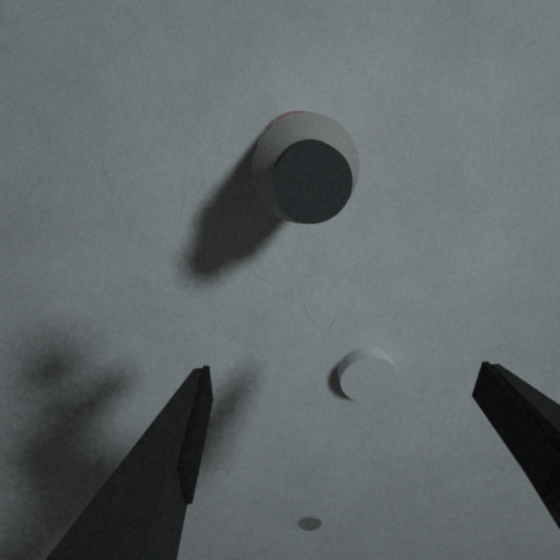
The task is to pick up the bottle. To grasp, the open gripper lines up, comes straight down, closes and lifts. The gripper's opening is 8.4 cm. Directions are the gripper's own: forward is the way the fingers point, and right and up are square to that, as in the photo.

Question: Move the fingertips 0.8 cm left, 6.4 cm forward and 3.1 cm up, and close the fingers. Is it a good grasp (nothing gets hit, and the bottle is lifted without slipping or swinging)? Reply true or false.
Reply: false

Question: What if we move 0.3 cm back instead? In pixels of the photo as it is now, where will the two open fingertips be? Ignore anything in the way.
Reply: (210, 389) and (481, 385)

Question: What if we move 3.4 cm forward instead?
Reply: (224, 322) and (432, 319)
